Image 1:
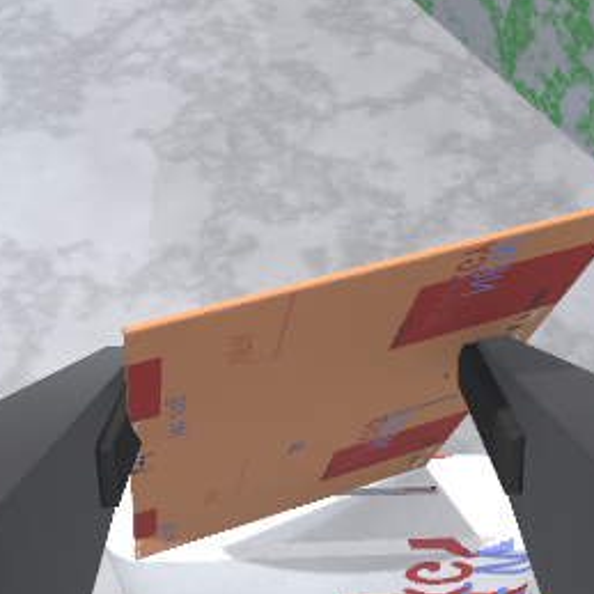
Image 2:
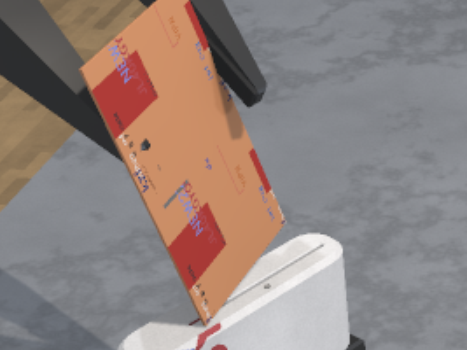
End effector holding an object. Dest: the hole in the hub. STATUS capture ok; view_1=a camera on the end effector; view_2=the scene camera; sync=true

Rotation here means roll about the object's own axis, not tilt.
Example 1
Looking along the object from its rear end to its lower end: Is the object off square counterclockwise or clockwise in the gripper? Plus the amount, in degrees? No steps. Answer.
Counterclockwise, 19°
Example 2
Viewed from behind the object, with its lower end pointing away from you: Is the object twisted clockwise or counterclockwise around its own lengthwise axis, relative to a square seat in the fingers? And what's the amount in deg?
Counterclockwise, 19°
